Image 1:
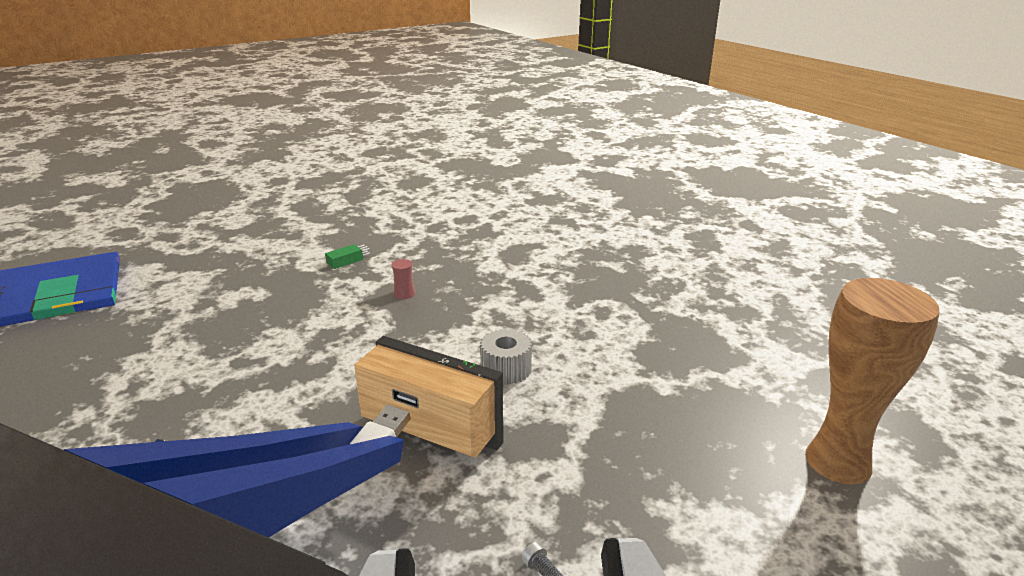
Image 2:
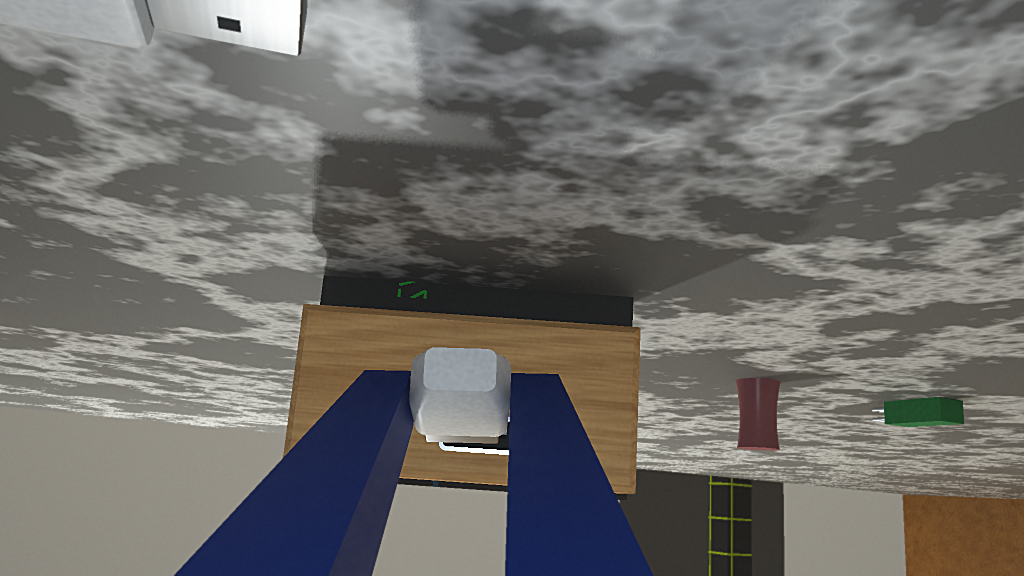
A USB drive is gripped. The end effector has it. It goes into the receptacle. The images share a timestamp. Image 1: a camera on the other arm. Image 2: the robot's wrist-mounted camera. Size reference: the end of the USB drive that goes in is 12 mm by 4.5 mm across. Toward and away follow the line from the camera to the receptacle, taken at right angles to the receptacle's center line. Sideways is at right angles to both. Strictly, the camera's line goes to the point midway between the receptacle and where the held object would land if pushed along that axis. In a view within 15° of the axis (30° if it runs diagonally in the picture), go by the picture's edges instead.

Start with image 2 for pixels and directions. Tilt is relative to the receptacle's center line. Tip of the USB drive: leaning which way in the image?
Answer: Left

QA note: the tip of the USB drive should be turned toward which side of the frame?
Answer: Right

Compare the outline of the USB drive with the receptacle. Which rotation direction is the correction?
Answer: Clockwise

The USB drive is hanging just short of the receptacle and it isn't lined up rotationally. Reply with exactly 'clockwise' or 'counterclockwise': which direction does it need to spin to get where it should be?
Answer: clockwise

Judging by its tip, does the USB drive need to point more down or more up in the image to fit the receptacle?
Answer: up

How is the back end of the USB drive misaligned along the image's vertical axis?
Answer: Tilted up

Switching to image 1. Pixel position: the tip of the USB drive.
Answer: (399, 411)

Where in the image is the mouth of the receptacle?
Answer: (405, 398)

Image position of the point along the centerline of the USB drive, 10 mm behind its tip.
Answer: (385, 428)

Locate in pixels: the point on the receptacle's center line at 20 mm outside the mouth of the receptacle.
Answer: (378, 425)

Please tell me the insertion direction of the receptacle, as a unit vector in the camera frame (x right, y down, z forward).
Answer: [0.45, -0.44, 0.78]

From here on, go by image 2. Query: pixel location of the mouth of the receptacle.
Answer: (479, 433)

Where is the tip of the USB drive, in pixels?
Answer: (462, 429)

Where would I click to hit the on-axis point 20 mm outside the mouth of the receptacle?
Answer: (476, 424)

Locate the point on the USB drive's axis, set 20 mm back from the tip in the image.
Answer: (461, 393)

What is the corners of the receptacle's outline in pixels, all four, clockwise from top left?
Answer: (445, 416), (515, 421), (514, 450), (442, 445)

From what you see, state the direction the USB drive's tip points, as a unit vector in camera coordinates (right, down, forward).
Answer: [-0.04, 0.42, 0.91]

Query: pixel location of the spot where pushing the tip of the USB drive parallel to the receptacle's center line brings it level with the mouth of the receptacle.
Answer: (464, 433)

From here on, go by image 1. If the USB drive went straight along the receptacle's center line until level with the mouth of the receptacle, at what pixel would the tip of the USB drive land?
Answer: (410, 400)
